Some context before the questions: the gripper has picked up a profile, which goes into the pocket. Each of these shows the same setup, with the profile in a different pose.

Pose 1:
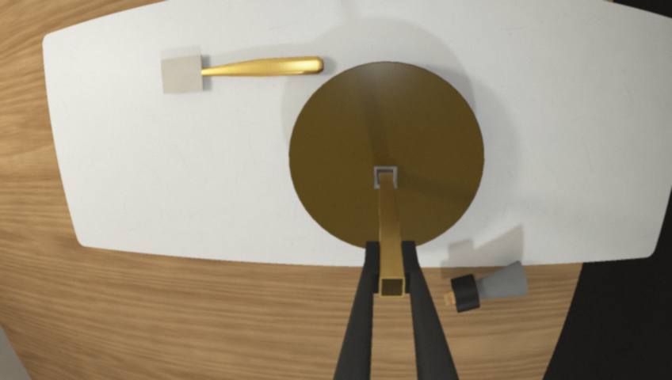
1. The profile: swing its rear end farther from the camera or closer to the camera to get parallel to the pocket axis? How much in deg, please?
0°
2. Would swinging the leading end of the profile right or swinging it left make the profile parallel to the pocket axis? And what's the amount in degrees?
0°
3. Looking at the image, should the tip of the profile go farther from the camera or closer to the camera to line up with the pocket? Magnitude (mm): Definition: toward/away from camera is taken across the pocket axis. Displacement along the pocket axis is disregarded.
0.0 mm
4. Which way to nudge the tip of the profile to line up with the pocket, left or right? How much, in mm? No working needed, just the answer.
0.0 mm
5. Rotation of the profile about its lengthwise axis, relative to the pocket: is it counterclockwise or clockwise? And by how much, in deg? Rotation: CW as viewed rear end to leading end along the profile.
0°
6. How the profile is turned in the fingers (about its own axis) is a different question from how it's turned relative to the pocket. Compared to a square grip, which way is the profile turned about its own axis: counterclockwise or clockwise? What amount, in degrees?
0°
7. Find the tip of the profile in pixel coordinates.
[385, 178]
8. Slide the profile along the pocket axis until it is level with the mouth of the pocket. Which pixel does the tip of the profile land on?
[385, 177]

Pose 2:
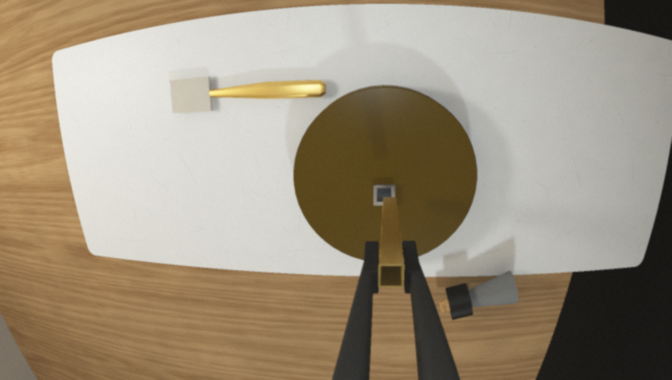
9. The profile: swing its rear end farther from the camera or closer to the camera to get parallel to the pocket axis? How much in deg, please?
farther, 10°
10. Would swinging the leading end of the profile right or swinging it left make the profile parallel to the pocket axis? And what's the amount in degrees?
left, 1°
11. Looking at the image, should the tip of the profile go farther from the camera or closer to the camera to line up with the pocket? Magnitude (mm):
farther, 0.1 mm
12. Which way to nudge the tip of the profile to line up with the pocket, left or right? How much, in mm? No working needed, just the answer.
left, 3.8 mm
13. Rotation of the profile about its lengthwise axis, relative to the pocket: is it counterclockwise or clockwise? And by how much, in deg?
0°
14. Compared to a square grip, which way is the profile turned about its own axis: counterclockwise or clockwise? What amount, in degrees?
clockwise, 1°
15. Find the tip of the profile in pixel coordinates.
[389, 203]
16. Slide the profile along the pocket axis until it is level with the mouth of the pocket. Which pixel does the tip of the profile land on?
[389, 195]

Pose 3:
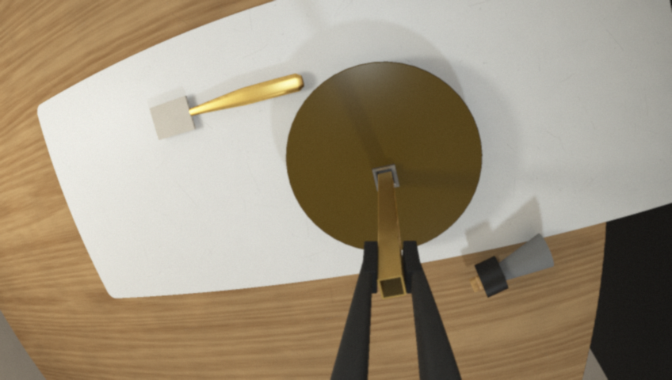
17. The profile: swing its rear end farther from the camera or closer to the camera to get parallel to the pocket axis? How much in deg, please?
0°
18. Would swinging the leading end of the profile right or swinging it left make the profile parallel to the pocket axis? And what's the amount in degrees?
0°
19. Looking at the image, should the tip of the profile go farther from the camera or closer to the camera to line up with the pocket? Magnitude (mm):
closer, 0.1 mm
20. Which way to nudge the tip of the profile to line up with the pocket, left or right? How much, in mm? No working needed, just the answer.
0.0 mm
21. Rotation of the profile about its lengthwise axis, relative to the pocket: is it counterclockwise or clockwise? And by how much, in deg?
0°
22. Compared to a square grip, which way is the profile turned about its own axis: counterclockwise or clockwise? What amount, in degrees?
counterclockwise, 12°
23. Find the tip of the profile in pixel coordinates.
[386, 179]
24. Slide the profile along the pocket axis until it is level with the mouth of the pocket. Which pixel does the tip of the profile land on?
[385, 178]

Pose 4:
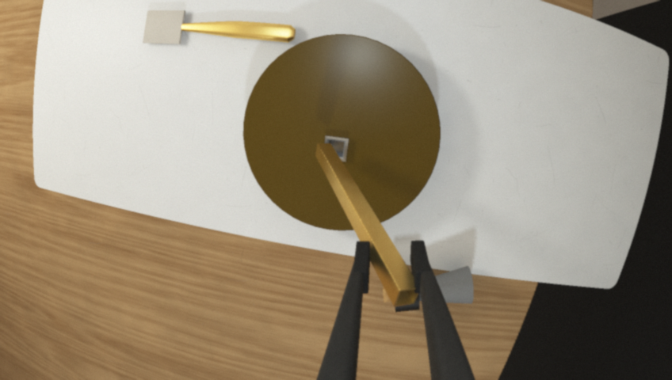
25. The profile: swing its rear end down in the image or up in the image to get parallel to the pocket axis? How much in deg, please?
up, 18°
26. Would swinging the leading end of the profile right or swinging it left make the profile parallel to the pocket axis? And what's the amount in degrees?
right, 21°
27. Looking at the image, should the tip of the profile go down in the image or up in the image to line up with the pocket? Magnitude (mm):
down, 0.8 mm
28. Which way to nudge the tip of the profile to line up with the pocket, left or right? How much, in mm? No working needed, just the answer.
right, 7.3 mm
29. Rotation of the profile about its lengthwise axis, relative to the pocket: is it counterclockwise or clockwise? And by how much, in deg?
0°
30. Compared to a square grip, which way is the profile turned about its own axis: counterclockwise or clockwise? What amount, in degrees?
clockwise, 14°
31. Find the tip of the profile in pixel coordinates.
[323, 149]
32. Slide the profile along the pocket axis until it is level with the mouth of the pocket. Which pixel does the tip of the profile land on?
[325, 147]

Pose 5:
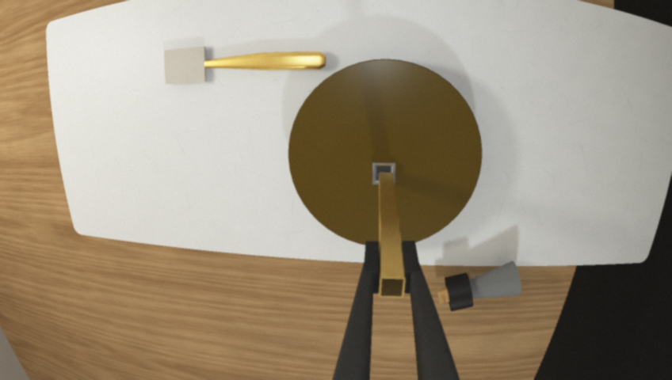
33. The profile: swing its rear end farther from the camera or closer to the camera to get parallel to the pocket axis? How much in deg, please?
0°
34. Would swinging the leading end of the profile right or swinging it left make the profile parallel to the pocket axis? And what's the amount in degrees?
0°
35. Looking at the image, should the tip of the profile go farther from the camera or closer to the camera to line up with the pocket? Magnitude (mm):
closer, 1.9 mm
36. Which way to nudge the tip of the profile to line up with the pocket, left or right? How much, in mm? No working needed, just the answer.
left, 1.2 mm
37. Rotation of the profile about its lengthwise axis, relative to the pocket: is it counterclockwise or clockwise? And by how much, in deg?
clockwise, 1°
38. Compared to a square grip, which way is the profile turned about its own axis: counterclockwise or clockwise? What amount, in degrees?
clockwise, 3°
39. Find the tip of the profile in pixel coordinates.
[385, 178]
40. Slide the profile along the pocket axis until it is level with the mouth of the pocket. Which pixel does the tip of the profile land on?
[385, 176]

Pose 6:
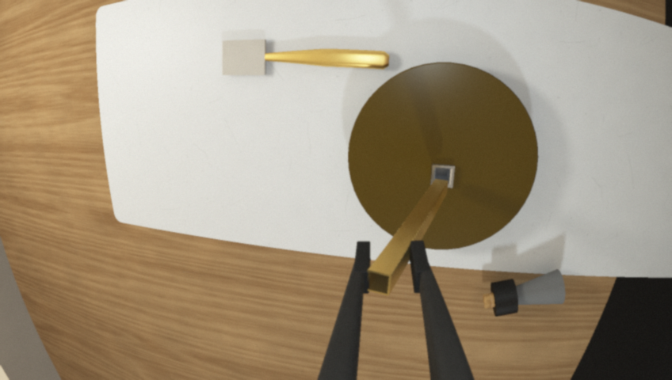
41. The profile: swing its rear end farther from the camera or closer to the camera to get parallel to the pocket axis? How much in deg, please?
farther, 6°
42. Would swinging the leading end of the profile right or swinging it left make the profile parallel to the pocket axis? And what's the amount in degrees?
left, 13°
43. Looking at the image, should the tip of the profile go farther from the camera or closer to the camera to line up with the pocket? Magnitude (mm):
closer, 2.9 mm
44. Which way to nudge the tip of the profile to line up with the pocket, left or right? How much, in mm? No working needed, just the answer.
right, 3.1 mm
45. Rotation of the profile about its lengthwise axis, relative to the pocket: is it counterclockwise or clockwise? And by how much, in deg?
0°
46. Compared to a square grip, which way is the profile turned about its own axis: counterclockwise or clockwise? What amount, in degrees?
clockwise, 4°
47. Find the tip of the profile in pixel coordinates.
[440, 186]
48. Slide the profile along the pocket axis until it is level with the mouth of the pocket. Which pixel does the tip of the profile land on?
[439, 181]
